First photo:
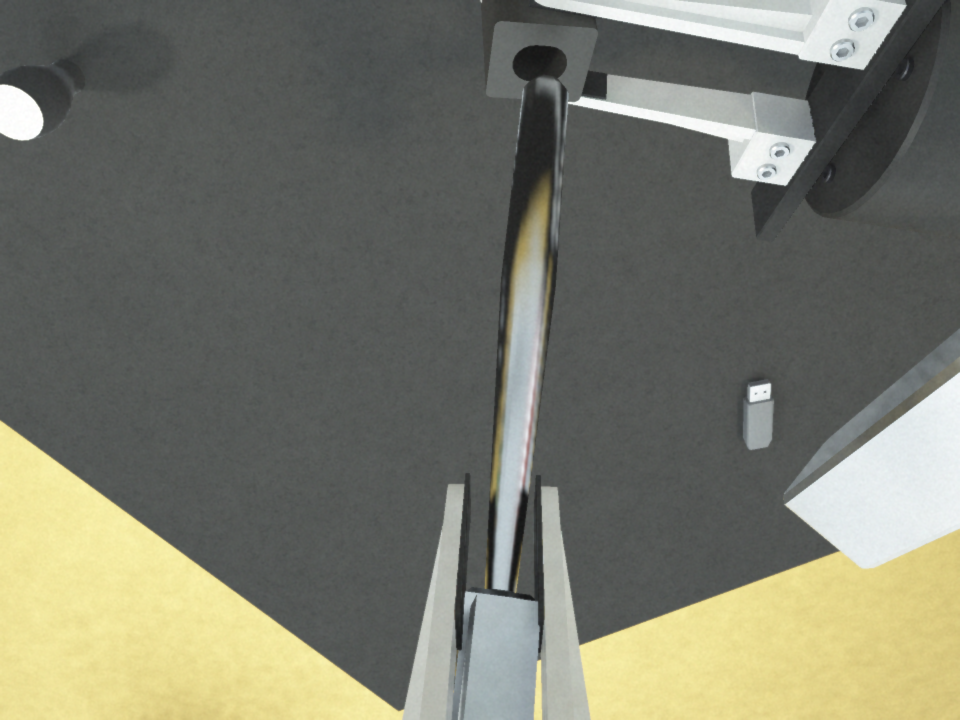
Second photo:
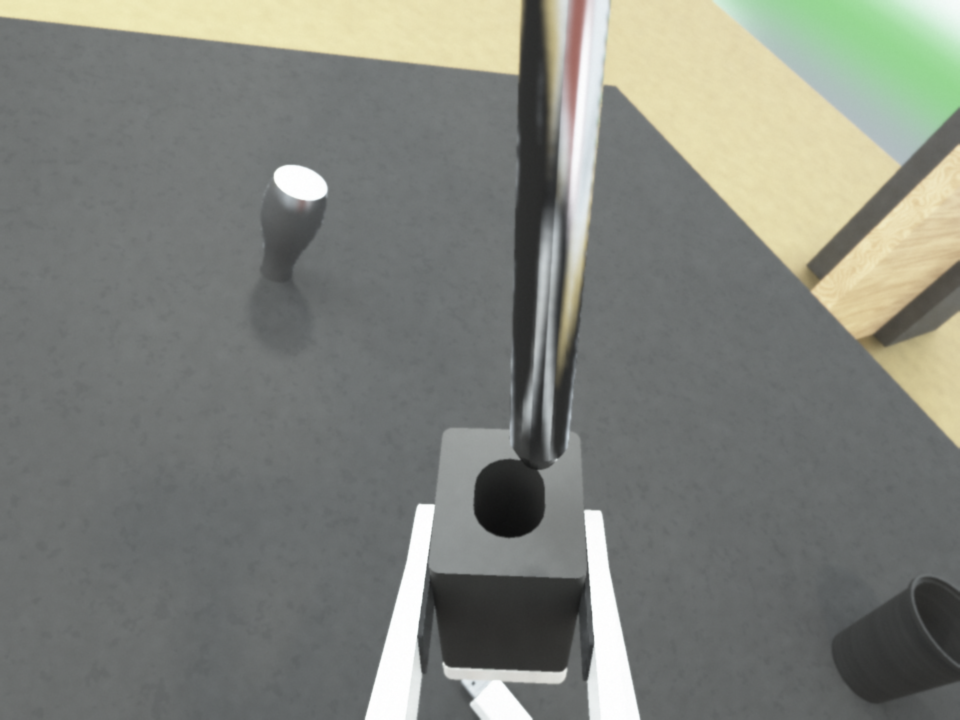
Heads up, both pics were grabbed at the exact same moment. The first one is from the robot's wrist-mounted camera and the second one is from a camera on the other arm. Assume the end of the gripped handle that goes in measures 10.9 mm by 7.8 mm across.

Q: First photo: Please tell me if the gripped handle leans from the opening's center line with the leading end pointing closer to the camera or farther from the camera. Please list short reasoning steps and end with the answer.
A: If it were straight, the gripped handle would be seen about 40° from end-on
It's seen about 38° from end-on
Its tail end leans 40 - 38 = 2° closer to the camera, so its leading end points farther from the camera
Answer: Farther
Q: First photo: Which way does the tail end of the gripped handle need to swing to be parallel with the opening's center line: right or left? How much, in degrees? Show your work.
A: Leading end at (546, 83)
50 mm back along its center line: (531, 247)
If it were straight, that would be at (566, 250)
The difference has a component of 34.1 px left
At about 4.95 px/mm, that's 34.1 / 4.95 = 6.9 mm
Its tail end leans asin(6.9 / 50) = 8° that way, so its leading end points right
Answer: Right, 8°
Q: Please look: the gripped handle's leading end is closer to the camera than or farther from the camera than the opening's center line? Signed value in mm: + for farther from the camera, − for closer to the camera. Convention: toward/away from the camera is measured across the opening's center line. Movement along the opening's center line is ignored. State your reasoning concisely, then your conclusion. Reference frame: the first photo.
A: The first photo: leading end at (546, 83), opening at (539, 64)
The second photo: leading end at (537, 452), opening at (509, 496)
Let g be the gap along the axis, d the offset away from the first photo's camera, and s the offset to the right in the first photo
s ≈ 1.1 mm
In the first photo it looks 4.4 mm out along the axis: 0.62 g + 0.78 d = 4.4
In the second photo it looks 3.7 mm across the axis (right is positive): -0.96 d + 0.27 s = 3.7
Solving: g = 11.6 mm, d = -3.5 mm
Answer: -3.5
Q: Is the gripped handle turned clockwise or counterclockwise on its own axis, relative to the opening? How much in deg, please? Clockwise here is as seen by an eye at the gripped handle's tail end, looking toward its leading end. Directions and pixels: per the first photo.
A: Clockwise, 1°
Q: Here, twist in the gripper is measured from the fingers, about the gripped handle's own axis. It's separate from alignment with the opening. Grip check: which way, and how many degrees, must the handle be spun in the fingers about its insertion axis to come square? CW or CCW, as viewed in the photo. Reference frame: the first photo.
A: CCW 8°
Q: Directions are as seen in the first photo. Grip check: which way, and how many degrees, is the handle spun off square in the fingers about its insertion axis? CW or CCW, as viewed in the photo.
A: CW 8°
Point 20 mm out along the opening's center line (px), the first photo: (546, 120)
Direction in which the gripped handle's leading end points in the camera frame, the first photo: [0.10, -0.86, 0.51]
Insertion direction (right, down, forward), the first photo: [-0.04, -0.87, 0.50]
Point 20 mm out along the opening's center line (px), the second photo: (511, 413)
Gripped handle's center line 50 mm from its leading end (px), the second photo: (560, 81)
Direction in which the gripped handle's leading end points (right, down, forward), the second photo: [0.00, 0.78, 0.63]
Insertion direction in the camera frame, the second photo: [0.01, 0.68, 0.73]
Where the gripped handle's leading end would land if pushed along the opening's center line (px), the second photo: (534, 497)
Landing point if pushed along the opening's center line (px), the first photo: (542, 51)
